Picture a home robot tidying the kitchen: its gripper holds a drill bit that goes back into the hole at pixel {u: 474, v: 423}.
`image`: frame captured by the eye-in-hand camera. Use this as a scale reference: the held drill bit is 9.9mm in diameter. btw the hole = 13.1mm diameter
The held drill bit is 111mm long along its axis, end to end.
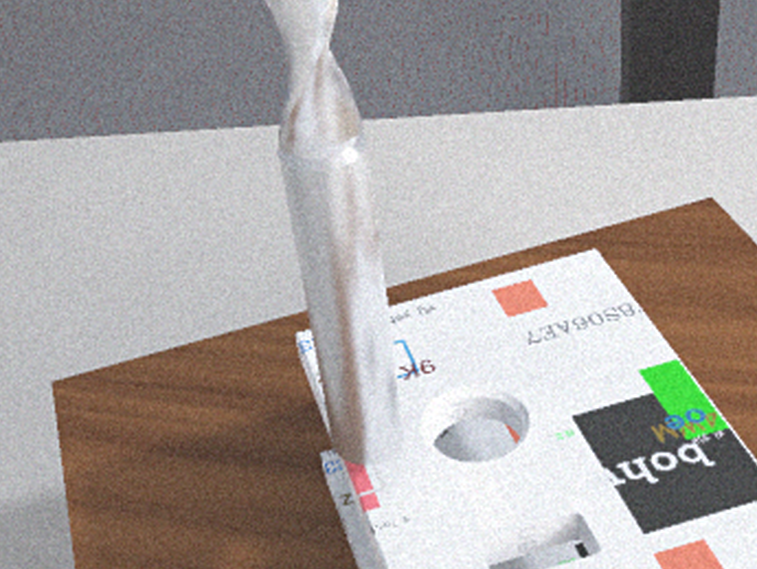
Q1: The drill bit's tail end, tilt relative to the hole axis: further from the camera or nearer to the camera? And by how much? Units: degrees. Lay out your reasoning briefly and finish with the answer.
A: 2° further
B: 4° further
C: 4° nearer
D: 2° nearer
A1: If it were straight, the drill bit would be seen about 45° from end-on
It's seen about 43° from end-on
Its tail end leans 45 - 43 = 2° nearer to the camera, so its leading end points further from the camera
Final answer: D

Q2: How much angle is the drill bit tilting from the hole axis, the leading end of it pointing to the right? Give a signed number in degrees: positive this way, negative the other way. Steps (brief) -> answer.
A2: Leading end at (369, 442)
50 mm back along its center line: (320, 136)
If it were straight, that would be at (314, 129)
The difference has a component of 5.2 px to the right
At about 9.03 px/mm, that's 5.2 / 9.03 = 0.6 mm
Its tail end leans asin(0.6 / 50) = 1° that way, so its leading end points to the left
Final answer: -1

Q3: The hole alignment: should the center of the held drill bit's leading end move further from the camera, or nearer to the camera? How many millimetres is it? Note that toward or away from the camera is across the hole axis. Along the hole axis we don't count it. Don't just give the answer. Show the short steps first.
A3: Leading end at (369, 442), hole at (474, 423)
Gap along the axis ≈ 3.0 mm
Pushed straight in, it lands at (371, 457)
Its miss has a component of 22.0 px nearer to the camera
Scale that way ≈ 5.13 px/mm
Offset = 22.0 / 5.13 = 4.3 mm
Final answer: 4.3 mm further

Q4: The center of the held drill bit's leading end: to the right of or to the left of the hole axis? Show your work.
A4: Leading end at (369, 442), hole at (474, 423)
Gap along the axis ≈ 3.0 mm
Pushed straight in, it lands at (371, 457)
Its miss has a component of 106.5 px to the left
Scale that way ≈ 7.21 px/mm
Offset = 106.5 / 7.21 = 14.8 mm
Final answer: left
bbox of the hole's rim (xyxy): [428, 390, 521, 457]
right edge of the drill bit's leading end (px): (397, 439)
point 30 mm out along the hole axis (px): (458, 252)
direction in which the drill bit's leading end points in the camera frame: [0.16, 0.72, 0.67]
